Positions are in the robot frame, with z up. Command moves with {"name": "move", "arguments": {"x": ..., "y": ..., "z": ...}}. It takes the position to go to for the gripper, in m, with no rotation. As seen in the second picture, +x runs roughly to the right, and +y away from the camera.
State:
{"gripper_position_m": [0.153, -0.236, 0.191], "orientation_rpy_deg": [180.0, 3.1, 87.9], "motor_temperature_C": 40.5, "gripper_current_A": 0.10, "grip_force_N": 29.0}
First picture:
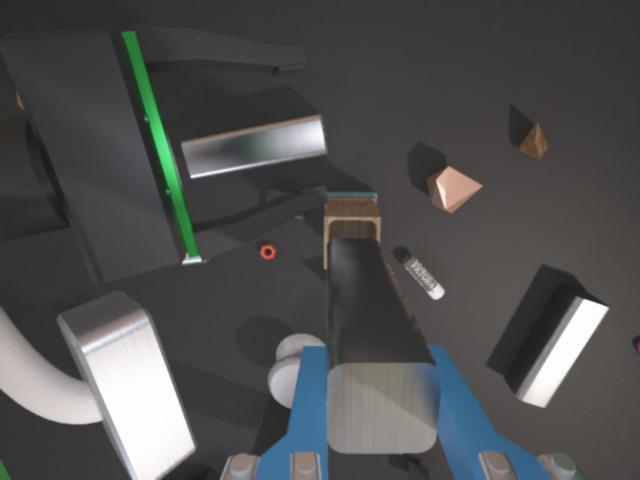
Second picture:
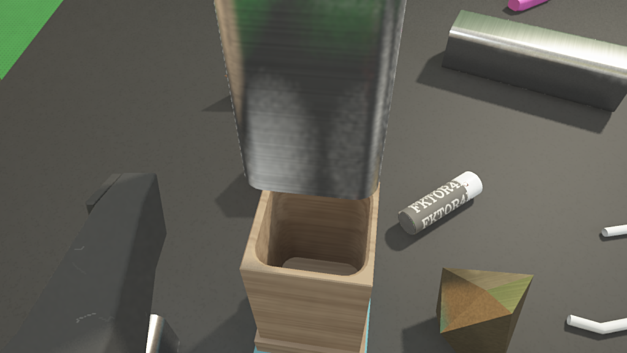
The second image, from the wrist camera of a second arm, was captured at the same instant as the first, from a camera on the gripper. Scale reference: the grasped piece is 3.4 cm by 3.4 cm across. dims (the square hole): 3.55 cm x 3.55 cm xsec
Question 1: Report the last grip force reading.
29.0 N
